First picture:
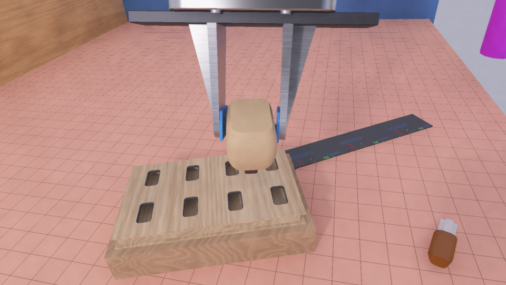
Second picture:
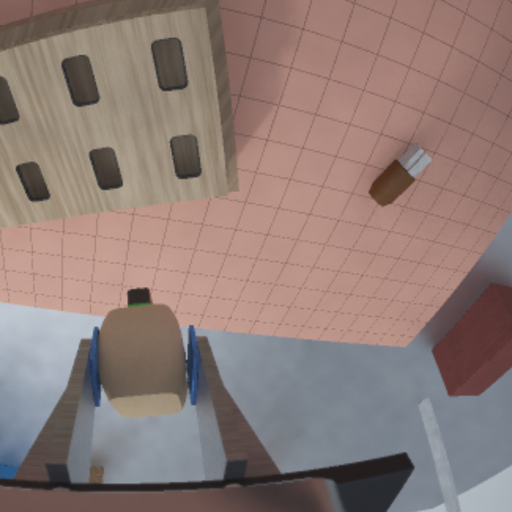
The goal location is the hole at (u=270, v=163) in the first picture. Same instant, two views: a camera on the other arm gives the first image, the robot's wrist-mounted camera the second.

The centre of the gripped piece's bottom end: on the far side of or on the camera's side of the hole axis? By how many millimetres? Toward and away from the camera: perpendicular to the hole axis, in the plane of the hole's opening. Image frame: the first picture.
68 mm to the camera's side
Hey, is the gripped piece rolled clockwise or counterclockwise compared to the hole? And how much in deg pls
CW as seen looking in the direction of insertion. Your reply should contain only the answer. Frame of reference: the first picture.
3° clockwise
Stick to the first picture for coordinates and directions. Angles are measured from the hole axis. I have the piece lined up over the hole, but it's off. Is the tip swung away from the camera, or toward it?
Away from the camera.
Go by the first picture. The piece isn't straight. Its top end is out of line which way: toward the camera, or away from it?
toward
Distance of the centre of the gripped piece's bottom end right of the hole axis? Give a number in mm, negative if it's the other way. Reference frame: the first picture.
-15
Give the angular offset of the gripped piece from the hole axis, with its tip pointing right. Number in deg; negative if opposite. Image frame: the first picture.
-4
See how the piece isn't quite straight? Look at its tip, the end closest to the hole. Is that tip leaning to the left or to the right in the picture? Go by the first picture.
Left
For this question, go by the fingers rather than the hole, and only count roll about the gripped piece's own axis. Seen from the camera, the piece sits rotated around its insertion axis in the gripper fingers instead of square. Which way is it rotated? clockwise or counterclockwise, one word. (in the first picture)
counterclockwise
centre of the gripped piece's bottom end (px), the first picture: (250, 163)
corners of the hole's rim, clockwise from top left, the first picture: (263, 157), (274, 156), (277, 169), (266, 170)
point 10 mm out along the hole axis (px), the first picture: (270, 153)
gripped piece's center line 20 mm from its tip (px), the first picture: (250, 140)
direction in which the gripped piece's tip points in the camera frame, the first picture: [-0.01, 0.69, 0.72]
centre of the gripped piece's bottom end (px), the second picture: (141, 300)
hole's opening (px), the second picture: (169, 64)
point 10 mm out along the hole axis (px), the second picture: (170, 72)
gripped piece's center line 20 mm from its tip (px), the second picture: (144, 351)
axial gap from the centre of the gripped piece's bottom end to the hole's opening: 53 mm
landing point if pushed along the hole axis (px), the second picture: (147, 211)
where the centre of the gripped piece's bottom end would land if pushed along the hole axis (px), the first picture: (255, 223)
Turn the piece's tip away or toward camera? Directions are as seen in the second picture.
away
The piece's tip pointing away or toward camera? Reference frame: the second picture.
toward
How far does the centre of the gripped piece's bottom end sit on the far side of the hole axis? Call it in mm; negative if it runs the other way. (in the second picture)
69
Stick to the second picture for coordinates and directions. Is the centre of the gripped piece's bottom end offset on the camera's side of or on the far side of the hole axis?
far side
